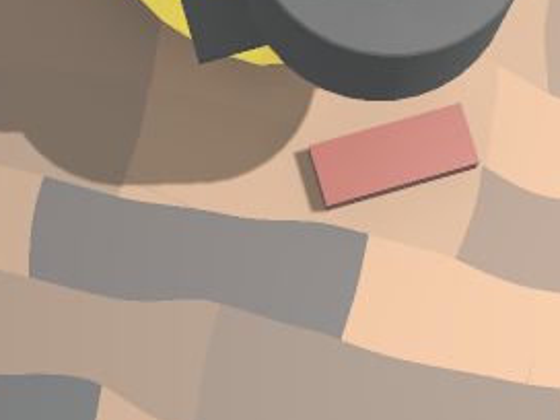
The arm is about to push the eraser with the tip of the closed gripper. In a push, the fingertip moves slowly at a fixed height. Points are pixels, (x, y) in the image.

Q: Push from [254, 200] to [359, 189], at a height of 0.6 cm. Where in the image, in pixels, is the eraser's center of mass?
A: [392, 157]

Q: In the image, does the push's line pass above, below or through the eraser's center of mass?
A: Below it

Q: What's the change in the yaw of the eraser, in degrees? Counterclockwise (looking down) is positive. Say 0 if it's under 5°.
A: 9
